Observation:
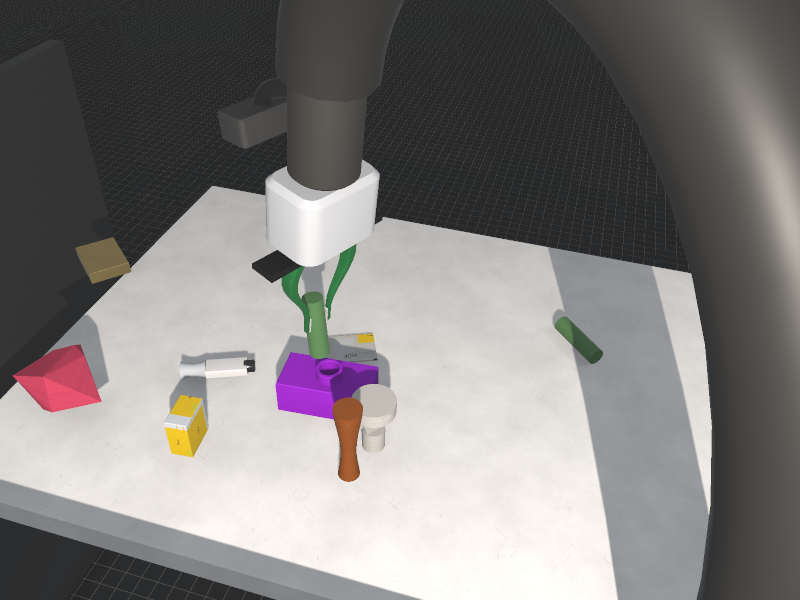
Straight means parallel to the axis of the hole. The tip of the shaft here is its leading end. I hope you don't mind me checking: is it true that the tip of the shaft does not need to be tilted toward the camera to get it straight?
Yes

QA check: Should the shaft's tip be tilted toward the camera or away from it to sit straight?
The tip should be tilted 4.4° away from the camera.

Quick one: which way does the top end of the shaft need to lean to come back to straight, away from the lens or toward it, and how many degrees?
Toward the lens, 4.4°

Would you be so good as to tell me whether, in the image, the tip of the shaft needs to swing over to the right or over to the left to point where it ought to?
It needs to swing 3.9° over to the left.

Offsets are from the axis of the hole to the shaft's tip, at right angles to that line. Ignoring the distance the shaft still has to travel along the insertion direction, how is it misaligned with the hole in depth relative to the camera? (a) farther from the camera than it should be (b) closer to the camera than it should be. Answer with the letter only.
b

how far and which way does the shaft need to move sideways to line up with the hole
8.1 mm right

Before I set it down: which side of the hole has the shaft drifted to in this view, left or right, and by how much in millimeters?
Left, 8.1 millimeters

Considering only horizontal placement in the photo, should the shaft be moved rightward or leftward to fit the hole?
It should be moved rightward.
